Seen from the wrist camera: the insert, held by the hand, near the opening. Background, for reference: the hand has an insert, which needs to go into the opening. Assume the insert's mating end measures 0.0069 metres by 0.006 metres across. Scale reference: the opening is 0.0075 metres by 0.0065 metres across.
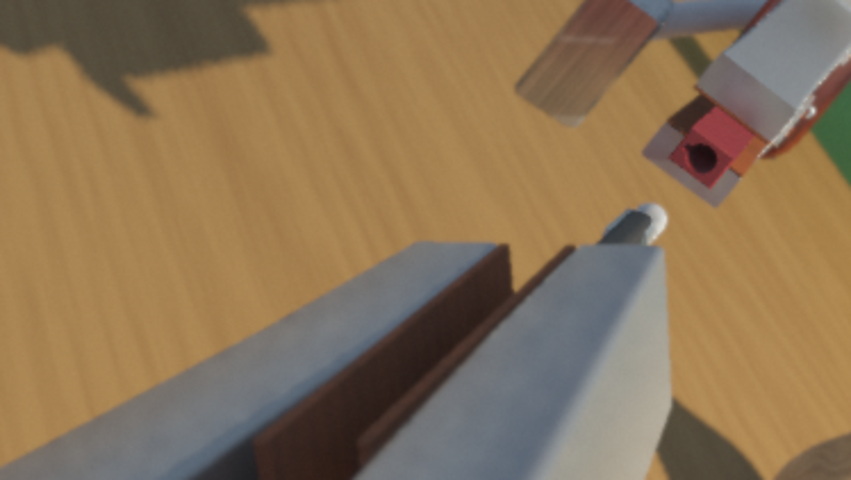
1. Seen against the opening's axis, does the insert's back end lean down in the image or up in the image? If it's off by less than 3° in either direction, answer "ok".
up
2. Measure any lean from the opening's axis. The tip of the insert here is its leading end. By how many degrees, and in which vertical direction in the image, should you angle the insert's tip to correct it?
7° up
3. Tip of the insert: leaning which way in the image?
Left
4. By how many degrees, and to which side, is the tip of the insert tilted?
6° to the left
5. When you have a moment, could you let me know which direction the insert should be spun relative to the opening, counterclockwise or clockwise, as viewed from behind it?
Clockwise
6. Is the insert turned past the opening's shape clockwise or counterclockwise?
counterclockwise
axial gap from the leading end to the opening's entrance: 27.9 mm
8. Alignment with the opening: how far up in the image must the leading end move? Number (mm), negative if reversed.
+2.1
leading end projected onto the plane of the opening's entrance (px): (697, 168)
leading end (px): (649, 219)
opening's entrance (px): (701, 158)
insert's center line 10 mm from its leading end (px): (633, 235)
